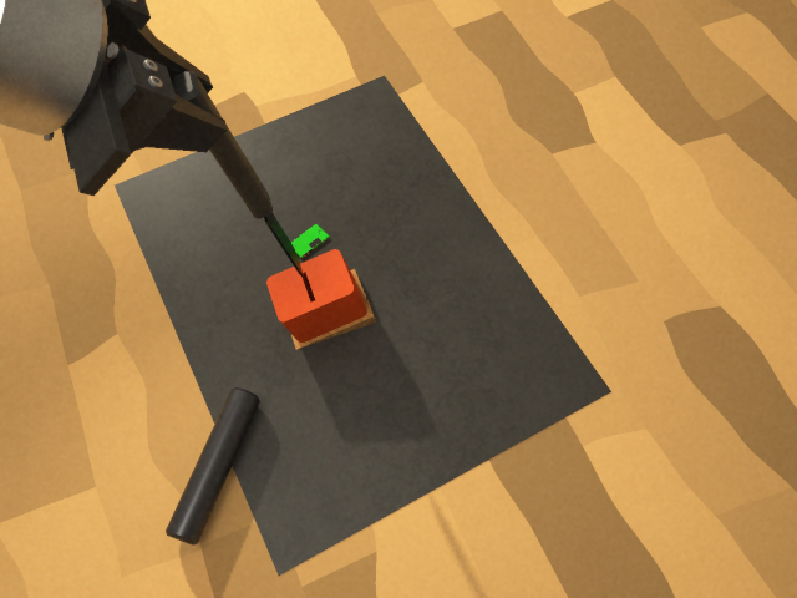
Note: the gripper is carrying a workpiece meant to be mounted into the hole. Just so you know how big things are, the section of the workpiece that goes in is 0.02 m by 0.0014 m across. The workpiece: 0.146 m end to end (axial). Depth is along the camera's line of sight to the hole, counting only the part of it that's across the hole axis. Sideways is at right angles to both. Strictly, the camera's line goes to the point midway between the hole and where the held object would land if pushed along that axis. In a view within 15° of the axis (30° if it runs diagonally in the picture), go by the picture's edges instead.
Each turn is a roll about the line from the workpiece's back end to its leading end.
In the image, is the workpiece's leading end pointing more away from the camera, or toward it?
Away
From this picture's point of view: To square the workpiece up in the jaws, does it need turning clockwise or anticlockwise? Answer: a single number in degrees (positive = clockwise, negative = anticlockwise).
-2
